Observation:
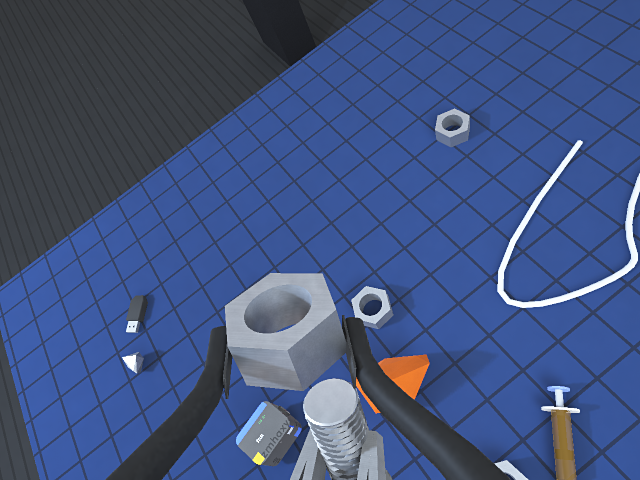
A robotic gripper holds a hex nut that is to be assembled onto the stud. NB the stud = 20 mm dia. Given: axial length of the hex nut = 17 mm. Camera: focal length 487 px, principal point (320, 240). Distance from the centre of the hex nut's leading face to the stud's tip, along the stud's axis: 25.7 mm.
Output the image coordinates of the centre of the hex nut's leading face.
(293, 347)

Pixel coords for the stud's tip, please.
(329, 400)

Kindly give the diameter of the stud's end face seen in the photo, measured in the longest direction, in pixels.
54 px

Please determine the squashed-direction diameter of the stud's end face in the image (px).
43 px

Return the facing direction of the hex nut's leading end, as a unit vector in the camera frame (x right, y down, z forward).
[0.24, 0.81, 0.53]

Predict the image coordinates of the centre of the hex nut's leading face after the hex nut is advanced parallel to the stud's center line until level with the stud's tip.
(313, 399)

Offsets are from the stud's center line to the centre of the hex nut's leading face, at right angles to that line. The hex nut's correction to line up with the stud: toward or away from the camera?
Toward

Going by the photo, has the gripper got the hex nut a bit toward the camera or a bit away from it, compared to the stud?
A bit away from the camera, 3.1 mm.

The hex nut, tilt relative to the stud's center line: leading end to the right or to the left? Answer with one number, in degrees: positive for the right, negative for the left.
0
